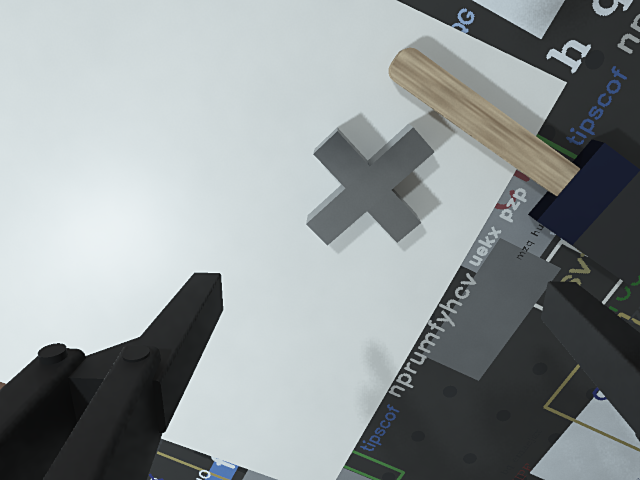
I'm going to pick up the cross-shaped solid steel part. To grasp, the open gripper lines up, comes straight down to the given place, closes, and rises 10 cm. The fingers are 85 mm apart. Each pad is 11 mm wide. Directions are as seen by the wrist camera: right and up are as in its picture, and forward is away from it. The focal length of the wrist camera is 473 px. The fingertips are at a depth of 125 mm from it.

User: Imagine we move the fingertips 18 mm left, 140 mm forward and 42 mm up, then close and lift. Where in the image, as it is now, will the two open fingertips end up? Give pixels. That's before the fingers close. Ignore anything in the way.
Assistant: (241, 190) and (393, 193)

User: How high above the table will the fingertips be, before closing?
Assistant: 9 mm

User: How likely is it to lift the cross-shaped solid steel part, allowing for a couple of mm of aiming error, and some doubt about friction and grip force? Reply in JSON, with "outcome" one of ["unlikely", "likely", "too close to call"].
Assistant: {"outcome": "unlikely"}

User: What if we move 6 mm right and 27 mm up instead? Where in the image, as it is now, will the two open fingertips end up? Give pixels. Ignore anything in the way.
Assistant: (244, 191) and (566, 197)
